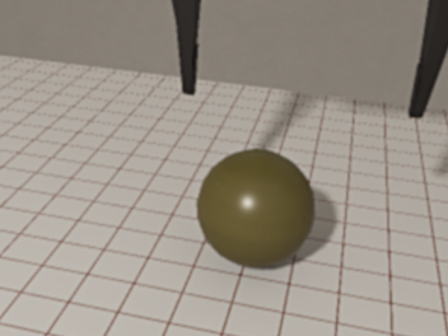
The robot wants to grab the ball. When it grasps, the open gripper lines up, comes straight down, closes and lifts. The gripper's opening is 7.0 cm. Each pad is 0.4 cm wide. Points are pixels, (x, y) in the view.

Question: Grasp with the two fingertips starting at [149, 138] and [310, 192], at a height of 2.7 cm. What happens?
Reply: A finger hits the ball on the way in.
